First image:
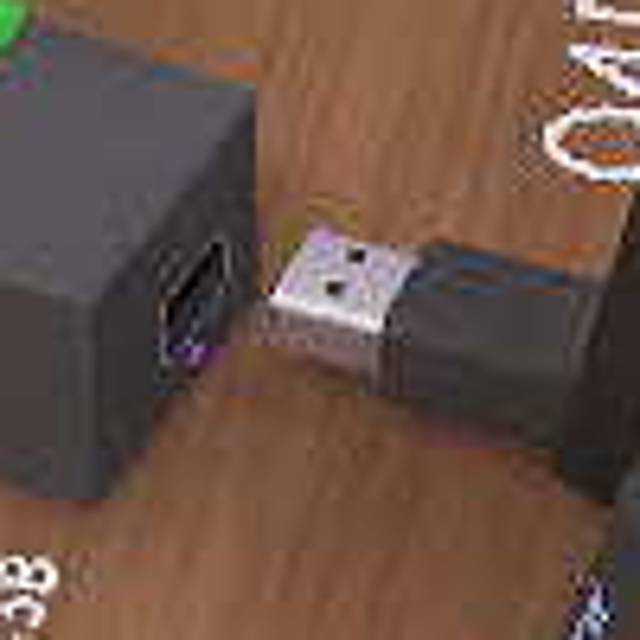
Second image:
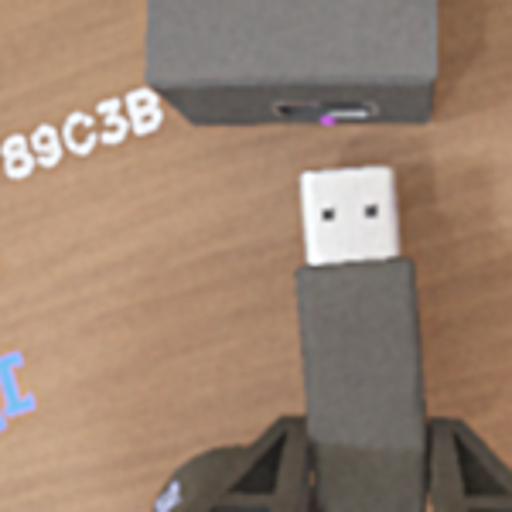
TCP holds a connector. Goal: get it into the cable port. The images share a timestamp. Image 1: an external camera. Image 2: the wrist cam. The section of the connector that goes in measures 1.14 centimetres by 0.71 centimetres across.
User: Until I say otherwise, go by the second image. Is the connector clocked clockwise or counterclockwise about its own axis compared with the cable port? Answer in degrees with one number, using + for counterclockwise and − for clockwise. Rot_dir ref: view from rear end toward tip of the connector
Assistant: -2
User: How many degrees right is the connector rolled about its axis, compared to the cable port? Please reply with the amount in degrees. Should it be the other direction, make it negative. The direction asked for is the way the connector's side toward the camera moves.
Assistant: 2
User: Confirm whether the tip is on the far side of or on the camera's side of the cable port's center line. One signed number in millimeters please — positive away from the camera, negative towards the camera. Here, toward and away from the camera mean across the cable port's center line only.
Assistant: -2.9
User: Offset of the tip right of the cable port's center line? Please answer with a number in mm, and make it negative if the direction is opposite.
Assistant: 2.8
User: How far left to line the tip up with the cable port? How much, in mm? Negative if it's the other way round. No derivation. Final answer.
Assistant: 2.8
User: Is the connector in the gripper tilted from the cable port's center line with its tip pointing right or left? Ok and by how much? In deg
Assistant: 5° left
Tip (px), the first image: (291, 287)
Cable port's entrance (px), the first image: (193, 300)
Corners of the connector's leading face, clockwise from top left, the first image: (315, 220), (314, 279), (267, 354), (268, 295)
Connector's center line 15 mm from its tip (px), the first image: (445, 329)
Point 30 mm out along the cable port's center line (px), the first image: (487, 401)
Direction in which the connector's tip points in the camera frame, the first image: [-0.92, -0.26, 0.28]
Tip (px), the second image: (347, 173)
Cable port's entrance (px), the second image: (325, 109)
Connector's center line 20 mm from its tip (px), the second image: (360, 335)
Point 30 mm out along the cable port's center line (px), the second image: (322, 346)
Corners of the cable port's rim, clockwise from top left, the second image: (273, 103), (371, 102), (373, 115), (281, 115)
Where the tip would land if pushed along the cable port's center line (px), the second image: (348, 104)
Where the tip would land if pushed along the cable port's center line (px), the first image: (208, 258)
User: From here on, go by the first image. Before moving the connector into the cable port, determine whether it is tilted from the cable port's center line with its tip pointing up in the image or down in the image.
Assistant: Down
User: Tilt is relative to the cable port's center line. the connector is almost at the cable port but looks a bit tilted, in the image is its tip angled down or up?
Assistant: its tip is angled down.
